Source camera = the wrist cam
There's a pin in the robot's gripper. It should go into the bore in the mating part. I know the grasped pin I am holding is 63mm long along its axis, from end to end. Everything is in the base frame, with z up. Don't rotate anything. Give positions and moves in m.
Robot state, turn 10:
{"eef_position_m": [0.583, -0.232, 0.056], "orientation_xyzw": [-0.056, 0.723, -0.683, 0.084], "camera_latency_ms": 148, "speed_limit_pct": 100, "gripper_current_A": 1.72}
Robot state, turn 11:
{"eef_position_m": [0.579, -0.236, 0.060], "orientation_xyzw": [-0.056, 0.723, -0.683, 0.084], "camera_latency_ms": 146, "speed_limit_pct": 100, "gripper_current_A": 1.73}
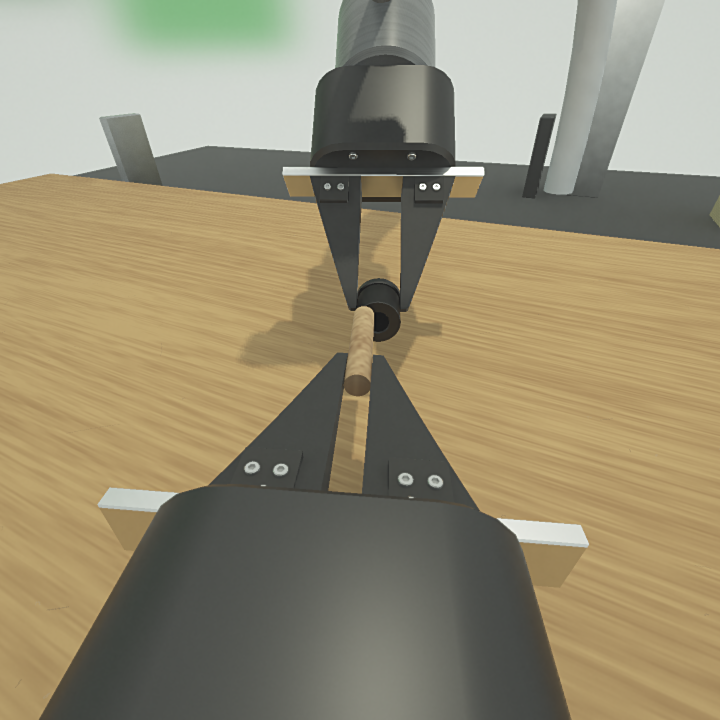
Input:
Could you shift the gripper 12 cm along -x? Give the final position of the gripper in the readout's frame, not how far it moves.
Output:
[0.459, -0.236, 0.060]

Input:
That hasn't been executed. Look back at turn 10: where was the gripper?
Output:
[0.583, -0.232, 0.056]
